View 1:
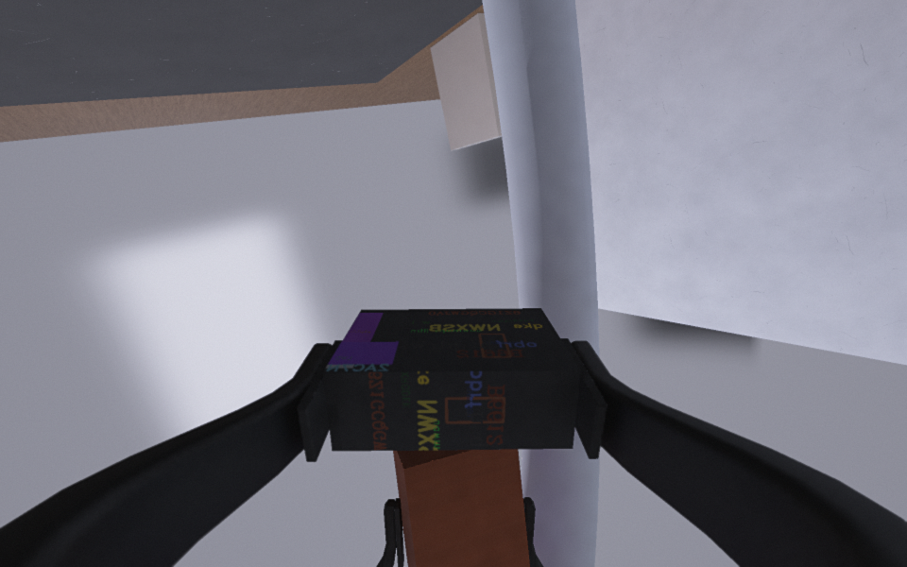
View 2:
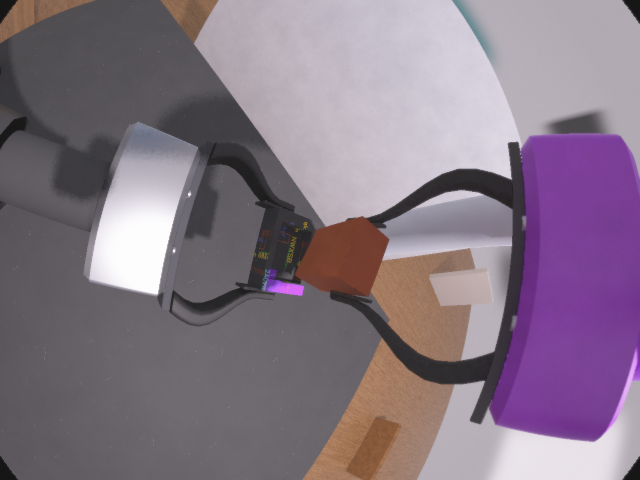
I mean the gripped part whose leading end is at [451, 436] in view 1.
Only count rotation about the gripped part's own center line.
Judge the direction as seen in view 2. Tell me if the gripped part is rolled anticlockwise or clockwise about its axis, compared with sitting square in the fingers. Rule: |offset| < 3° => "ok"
Clockwise
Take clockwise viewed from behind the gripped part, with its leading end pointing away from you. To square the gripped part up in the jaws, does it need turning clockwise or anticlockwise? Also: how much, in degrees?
Anticlockwise, 17.8°
